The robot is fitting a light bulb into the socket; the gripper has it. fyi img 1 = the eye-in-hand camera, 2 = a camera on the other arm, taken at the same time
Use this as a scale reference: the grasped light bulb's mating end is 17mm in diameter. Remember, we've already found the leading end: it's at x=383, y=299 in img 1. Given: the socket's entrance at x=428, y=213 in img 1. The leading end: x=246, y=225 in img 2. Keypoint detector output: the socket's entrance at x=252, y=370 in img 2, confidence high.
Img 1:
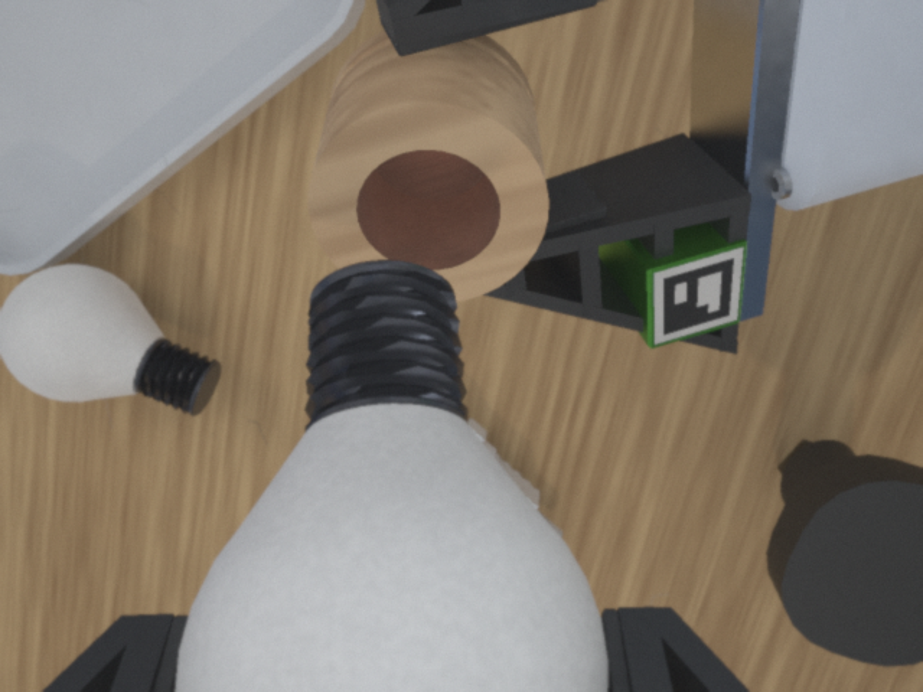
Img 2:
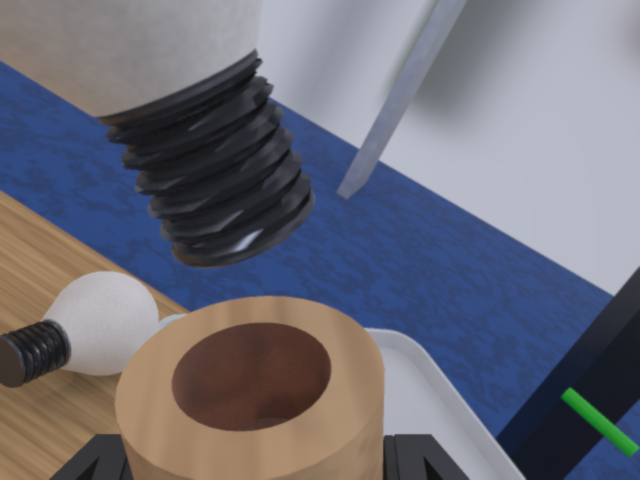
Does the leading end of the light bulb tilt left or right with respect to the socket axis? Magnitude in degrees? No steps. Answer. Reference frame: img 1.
6 degrees left

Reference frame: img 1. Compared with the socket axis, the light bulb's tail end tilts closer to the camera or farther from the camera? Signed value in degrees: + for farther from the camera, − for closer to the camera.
+16

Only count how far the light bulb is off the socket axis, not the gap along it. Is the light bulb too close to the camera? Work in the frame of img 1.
No.

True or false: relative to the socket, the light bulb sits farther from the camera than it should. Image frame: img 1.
True

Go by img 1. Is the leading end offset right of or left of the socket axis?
Left
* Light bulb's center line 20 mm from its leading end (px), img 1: x=389, y=467
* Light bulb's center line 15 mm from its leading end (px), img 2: x=184, y=96
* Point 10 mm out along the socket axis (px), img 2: x=243, y=297
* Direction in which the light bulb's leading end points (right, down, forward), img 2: [0.34, 0.82, 0.47]
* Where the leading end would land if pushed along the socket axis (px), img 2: x=259, y=343
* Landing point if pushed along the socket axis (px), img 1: x=391, y=216

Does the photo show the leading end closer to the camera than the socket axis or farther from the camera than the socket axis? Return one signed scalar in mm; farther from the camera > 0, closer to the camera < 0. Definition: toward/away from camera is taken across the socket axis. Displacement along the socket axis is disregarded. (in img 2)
+5
